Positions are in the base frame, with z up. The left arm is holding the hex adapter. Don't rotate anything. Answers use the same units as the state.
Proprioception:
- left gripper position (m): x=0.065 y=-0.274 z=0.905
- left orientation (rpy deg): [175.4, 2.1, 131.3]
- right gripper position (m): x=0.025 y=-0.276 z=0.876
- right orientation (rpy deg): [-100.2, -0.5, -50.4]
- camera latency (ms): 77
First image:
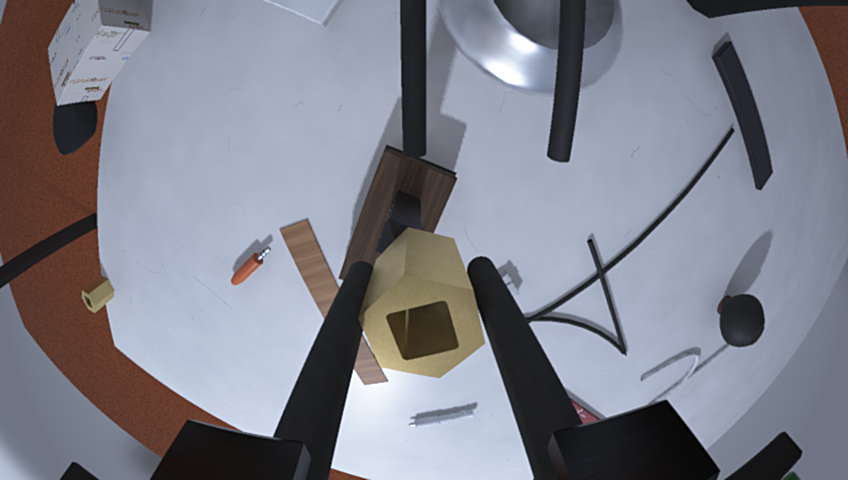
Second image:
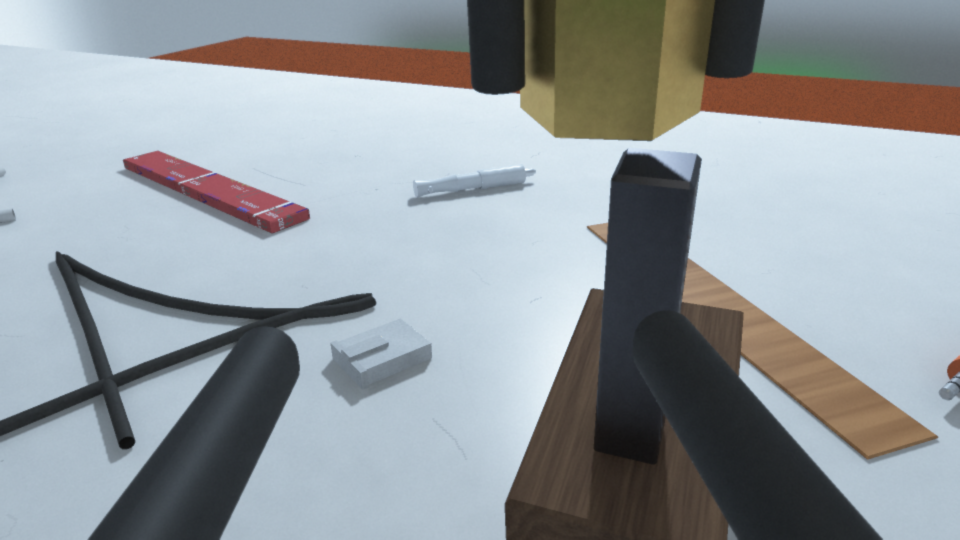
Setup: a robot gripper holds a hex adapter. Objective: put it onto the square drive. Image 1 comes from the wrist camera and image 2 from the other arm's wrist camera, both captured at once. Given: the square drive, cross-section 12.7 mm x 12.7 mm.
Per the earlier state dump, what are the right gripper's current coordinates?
x=0.025 y=-0.276 z=0.876

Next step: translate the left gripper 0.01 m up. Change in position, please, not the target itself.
x=0.000 y=0.000 z=0.010
